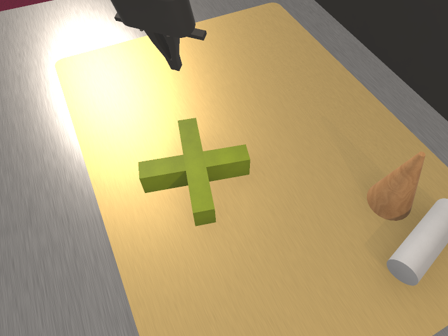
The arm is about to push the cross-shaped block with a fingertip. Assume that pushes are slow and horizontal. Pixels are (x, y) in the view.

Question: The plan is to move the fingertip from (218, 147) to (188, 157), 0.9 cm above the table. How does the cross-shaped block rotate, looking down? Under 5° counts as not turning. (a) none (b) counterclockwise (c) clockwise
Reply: b
